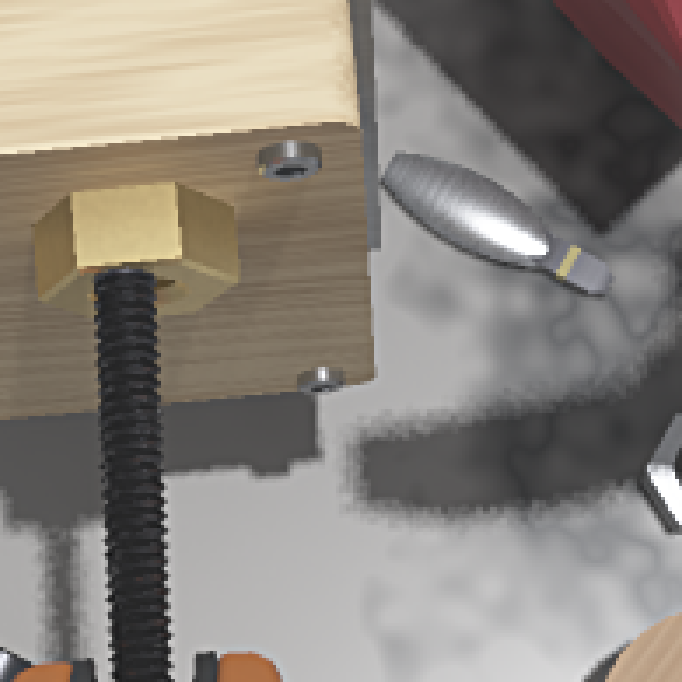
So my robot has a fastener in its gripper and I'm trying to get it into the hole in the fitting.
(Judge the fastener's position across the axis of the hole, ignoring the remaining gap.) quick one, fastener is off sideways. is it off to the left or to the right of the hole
to the left

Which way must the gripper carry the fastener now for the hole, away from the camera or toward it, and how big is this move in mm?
Away from the camera, 6.4 mm.

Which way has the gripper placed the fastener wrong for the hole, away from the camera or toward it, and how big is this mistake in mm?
Toward the camera, 6.4 mm.

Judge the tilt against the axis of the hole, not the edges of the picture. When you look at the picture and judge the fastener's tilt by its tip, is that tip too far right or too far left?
The tip is too far right.

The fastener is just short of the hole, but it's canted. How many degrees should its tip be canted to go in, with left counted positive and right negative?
+2°
